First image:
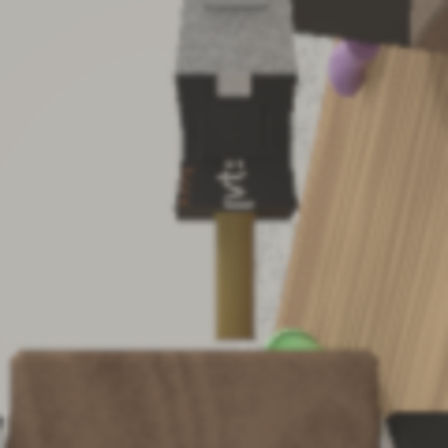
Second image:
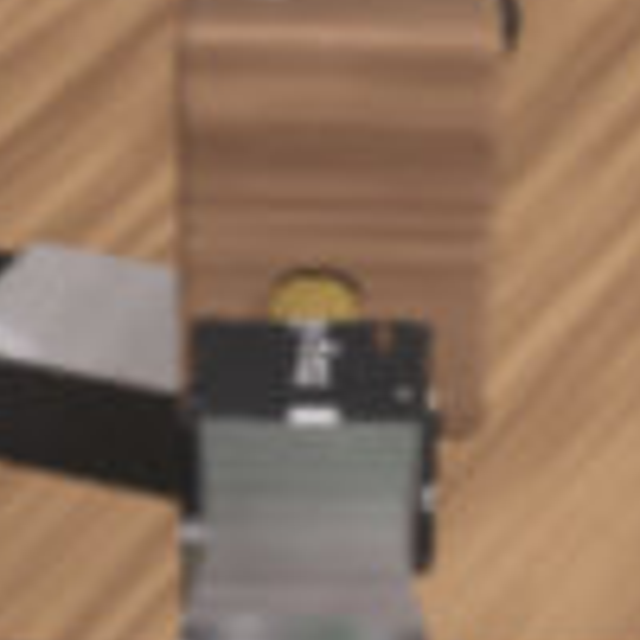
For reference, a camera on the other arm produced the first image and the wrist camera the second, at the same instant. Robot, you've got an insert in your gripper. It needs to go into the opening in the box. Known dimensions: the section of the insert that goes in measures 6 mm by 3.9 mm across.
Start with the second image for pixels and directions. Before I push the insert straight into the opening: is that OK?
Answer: Yes. It's lined up and straight, so guide it straight in.
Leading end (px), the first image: (234, 342)
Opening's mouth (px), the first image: (234, 349)
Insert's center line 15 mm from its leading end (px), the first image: (234, 183)
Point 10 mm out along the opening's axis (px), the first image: (234, 243)
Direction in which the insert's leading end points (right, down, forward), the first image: [0.00, 1.00, -0.06]
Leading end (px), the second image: (312, 300)
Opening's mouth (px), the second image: (315, 295)
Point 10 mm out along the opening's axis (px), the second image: (313, 371)
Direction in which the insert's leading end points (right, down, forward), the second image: [0.03, -0.51, 0.86]
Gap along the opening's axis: 1 mm
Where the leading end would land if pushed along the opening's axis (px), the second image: (312, 295)
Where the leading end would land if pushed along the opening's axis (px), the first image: (234, 349)

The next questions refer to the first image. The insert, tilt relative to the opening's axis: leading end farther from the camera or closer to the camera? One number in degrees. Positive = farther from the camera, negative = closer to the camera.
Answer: 0
